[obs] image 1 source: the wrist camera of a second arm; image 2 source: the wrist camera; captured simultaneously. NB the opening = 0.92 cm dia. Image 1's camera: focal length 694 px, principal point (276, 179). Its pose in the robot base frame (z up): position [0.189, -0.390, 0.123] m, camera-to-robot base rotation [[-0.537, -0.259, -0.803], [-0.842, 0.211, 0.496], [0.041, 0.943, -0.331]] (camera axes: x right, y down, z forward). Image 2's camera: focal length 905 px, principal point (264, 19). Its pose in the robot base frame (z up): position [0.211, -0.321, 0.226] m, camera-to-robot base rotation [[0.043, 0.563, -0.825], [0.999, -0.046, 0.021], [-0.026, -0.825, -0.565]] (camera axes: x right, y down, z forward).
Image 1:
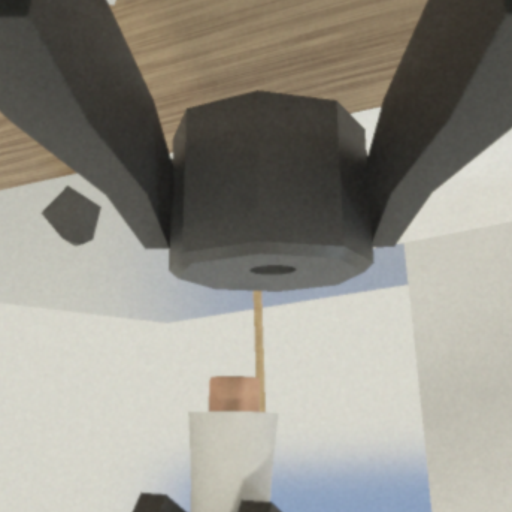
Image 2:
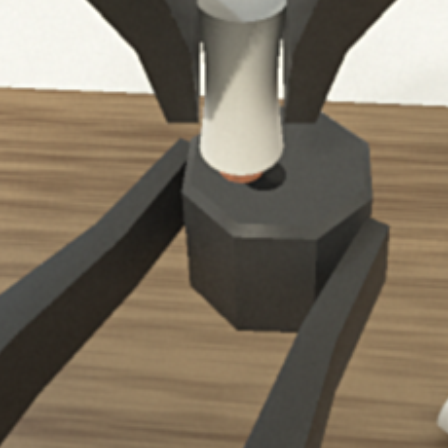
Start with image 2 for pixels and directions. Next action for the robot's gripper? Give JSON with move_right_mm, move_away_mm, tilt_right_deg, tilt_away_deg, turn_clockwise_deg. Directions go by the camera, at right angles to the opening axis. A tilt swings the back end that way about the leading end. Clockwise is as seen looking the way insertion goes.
{"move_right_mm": 4.2, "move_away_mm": 19.2, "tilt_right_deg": -1, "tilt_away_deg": 2, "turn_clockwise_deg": 0}
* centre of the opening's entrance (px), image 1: (273, 270)
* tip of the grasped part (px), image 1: (234, 377)
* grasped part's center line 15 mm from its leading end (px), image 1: (231, 480)
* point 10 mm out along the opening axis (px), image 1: (274, 322)
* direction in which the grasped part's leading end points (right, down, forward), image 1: [0.02, -0.94, 0.34]
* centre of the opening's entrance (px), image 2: (264, 174)
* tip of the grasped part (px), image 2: (241, 166)
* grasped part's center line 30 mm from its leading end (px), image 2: (241, 29)
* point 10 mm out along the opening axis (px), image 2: (263, 138)
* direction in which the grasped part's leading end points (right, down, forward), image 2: [-0.02, 0.80, 0.60]
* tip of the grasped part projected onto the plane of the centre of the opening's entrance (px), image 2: (243, 248)
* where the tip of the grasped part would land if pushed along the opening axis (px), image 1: (234, 248)
